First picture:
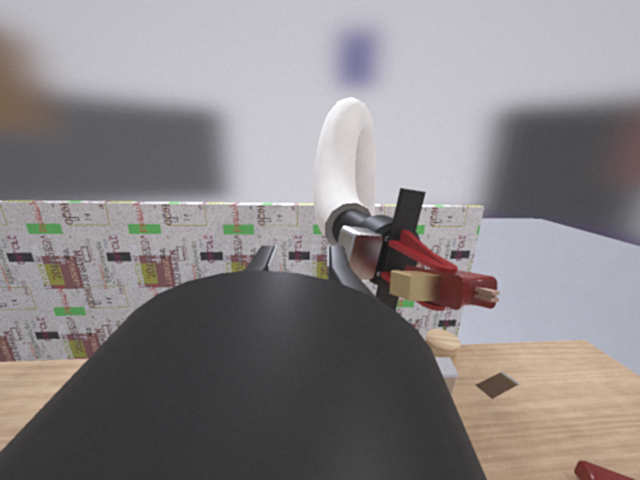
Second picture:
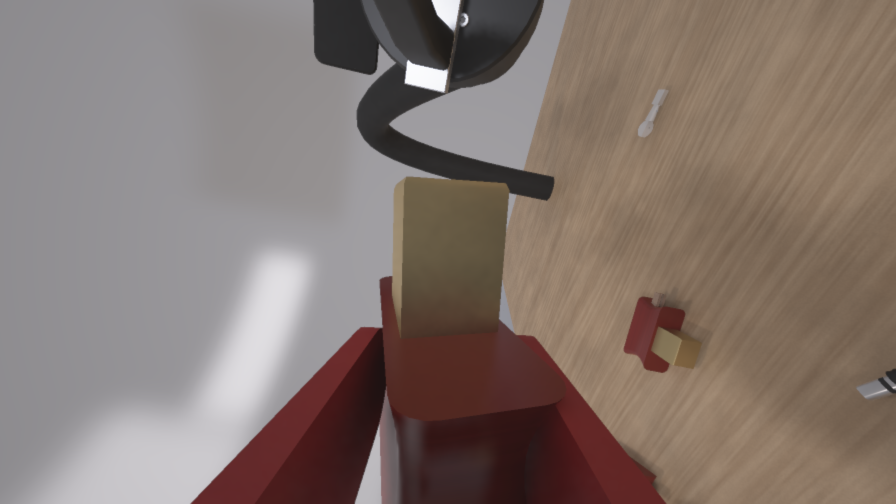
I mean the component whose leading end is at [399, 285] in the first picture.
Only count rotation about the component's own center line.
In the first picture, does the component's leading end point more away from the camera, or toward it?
Toward
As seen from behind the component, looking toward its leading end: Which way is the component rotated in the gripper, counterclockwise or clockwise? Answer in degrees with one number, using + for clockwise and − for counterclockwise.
15
